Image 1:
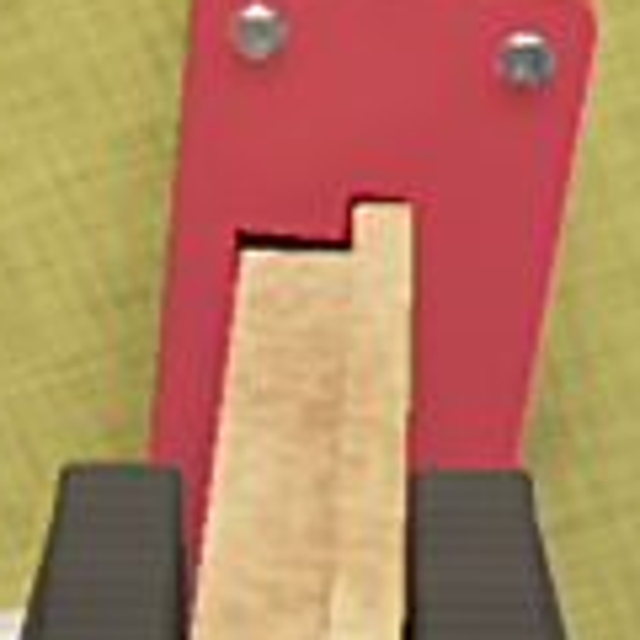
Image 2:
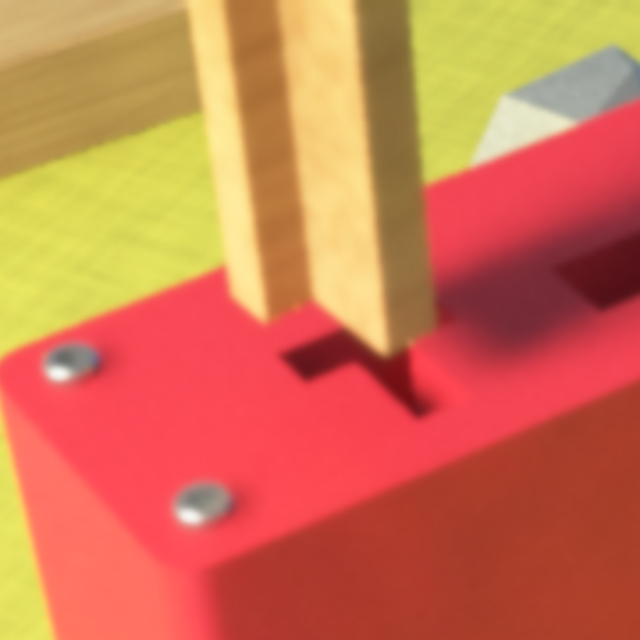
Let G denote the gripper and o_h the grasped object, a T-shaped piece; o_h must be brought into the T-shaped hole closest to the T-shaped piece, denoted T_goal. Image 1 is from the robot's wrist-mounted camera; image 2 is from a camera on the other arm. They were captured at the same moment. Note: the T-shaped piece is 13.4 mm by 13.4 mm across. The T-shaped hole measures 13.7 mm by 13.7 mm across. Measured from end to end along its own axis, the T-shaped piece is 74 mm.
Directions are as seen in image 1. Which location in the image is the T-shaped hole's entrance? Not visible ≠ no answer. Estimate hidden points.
(314, 263)
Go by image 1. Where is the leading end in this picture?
(326, 274)
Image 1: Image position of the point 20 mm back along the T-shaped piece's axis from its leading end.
(316, 404)
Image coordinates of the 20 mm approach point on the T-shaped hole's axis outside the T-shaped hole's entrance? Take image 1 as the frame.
(314, 393)
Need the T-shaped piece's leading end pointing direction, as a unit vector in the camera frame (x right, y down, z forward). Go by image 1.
[0.06, -0.57, 0.82]
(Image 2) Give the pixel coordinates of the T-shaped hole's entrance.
(397, 365)
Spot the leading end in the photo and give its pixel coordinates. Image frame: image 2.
(358, 306)
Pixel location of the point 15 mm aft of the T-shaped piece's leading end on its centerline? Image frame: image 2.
(339, 131)
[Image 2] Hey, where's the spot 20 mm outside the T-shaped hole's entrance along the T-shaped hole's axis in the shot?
(372, 130)
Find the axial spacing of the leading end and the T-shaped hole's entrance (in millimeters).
6 mm
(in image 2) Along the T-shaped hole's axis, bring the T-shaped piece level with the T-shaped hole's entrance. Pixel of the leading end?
(365, 371)
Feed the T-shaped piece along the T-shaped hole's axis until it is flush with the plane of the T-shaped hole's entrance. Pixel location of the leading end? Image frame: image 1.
(326, 239)
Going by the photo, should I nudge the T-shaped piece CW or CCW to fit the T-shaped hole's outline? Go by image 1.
Nudge it 6° CW.
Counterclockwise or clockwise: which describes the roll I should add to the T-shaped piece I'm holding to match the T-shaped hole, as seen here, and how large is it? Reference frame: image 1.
Clockwise, 6°.
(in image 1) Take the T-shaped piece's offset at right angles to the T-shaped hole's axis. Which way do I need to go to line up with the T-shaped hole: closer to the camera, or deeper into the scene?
Deeper into the scene.
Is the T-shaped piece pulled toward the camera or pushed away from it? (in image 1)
pulled
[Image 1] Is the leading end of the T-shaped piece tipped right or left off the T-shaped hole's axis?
Right
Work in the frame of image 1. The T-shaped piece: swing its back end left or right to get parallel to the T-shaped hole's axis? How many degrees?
Right, 2 deg
